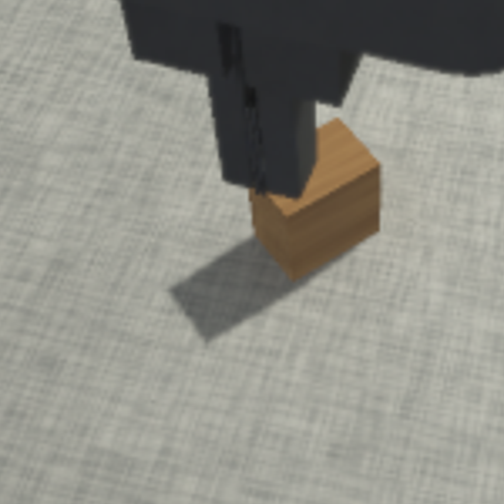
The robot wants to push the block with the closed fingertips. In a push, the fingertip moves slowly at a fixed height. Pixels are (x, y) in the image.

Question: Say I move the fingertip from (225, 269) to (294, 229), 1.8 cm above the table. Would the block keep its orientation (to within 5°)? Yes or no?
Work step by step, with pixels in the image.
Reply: In the image, it goes mostly right.
The center of mass is at (315, 199).
The push's line passes below the center of mass.
Pushing right, below the center of mass, turns it counterclockwise.
Answer: No
